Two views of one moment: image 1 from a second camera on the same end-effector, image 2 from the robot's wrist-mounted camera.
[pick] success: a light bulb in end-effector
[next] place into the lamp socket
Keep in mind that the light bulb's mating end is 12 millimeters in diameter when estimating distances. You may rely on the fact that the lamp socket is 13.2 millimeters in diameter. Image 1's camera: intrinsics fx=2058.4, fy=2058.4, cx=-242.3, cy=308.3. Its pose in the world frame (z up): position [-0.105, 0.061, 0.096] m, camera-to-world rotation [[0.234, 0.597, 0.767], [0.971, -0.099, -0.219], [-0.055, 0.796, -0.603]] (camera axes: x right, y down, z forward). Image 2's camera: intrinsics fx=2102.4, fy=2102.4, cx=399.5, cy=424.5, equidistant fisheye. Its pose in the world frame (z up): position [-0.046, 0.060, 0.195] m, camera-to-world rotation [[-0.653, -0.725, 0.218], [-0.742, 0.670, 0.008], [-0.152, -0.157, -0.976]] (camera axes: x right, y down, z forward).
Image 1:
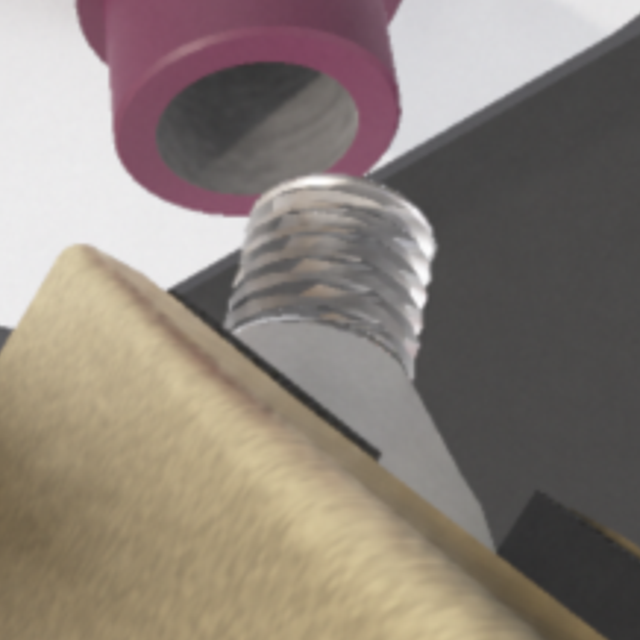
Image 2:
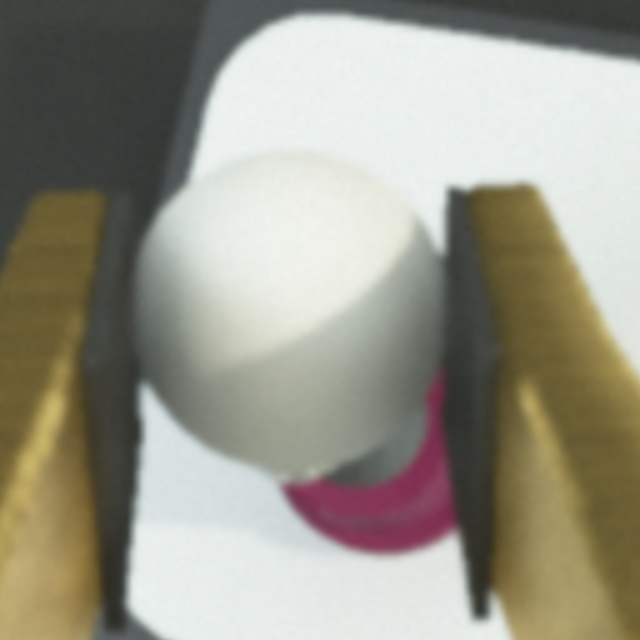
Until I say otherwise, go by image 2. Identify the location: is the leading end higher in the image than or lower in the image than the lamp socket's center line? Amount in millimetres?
Lower, 1.6 mm

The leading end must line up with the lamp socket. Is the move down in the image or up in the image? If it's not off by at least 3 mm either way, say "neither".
neither

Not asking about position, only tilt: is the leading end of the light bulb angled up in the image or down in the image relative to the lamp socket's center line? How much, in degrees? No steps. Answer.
Down, 10 deg

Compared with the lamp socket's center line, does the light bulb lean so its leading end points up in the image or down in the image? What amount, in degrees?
Down, 10 deg

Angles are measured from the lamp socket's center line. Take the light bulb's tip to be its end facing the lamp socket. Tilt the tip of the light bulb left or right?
Right

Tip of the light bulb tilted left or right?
Left

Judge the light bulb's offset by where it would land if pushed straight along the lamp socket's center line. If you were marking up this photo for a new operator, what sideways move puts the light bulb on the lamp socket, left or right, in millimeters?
Right, 4.8 mm

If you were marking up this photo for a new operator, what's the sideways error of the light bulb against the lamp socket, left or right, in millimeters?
Left, 4.8 mm

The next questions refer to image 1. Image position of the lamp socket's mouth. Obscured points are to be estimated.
[255, 130]

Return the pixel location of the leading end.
[341, 228]

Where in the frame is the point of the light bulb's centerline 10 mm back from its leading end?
[316, 353]

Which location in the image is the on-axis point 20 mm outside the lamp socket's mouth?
[285, 376]

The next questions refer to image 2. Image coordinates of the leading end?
[292, 424]

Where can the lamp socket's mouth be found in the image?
[358, 419]

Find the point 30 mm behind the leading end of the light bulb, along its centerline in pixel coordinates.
[289, 296]

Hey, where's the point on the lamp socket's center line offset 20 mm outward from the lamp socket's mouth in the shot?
[317, 381]

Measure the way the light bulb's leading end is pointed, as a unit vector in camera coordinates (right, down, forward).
[-0.04, 0.33, 0.94]

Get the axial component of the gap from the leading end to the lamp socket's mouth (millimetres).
7.5 mm

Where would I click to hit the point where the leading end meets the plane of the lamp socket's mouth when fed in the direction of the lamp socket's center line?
[308, 437]

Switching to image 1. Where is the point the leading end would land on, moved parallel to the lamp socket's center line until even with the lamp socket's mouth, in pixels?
[328, 141]
